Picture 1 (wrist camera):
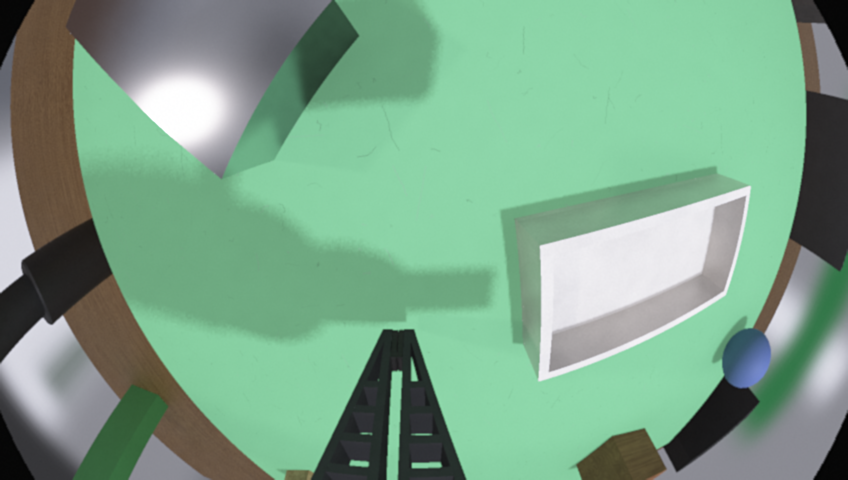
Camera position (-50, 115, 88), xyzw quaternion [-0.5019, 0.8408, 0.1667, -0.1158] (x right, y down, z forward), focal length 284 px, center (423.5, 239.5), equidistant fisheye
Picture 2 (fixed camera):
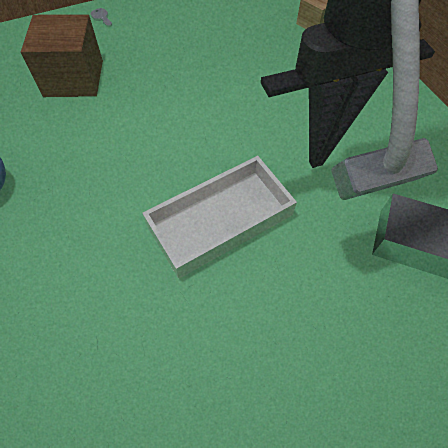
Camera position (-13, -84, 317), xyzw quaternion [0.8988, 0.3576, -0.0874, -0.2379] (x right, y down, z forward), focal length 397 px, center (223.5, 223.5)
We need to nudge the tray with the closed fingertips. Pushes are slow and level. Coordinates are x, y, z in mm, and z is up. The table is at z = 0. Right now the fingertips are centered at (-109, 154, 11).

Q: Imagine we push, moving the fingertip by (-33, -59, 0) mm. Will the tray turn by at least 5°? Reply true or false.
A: true

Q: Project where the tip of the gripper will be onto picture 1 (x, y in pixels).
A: (570, 326)

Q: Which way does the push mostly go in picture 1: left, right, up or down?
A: right

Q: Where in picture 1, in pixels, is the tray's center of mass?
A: (650, 262)

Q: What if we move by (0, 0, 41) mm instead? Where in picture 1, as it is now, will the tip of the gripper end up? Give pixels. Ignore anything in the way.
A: (393, 438)

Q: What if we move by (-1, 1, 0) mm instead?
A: (397, 339)
